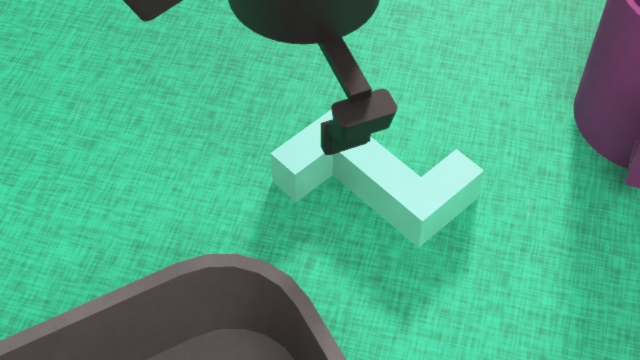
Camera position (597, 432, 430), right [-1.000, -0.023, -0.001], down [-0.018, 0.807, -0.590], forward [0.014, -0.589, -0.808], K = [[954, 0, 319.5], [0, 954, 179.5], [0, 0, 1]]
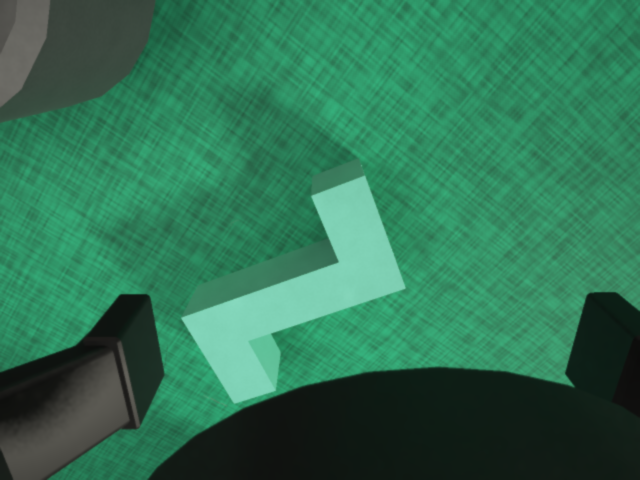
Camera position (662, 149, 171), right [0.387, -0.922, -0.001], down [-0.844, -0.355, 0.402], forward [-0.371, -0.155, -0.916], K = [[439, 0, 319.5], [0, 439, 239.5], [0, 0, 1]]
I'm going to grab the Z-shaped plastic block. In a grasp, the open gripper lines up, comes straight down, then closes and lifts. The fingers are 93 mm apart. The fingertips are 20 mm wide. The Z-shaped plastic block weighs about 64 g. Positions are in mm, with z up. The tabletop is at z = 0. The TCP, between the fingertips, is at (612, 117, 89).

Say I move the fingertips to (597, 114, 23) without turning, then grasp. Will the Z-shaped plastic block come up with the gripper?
Yes
